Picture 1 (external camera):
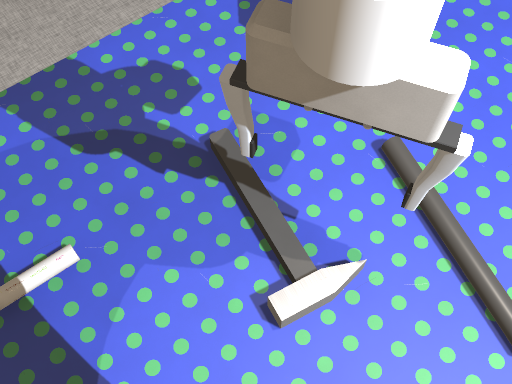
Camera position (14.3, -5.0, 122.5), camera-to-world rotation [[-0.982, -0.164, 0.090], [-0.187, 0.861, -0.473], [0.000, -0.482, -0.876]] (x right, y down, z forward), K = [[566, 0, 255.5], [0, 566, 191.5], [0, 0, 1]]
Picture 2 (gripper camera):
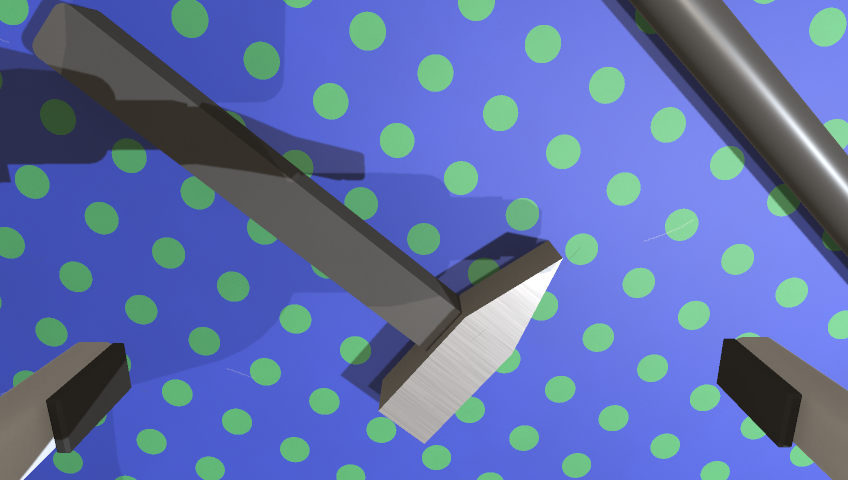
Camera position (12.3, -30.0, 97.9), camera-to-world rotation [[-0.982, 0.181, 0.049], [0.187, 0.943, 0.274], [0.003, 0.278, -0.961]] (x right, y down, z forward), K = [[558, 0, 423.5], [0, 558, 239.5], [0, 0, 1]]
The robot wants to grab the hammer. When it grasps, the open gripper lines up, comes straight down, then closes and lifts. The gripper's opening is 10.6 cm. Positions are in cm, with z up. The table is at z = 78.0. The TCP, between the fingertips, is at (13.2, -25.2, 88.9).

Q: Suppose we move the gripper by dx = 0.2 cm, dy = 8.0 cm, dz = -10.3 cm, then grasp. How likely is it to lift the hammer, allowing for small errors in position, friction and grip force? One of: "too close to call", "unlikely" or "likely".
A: unlikely

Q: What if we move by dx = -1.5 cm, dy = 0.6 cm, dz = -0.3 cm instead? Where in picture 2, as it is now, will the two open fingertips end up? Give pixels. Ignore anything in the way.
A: (226, 369) and (795, 365)
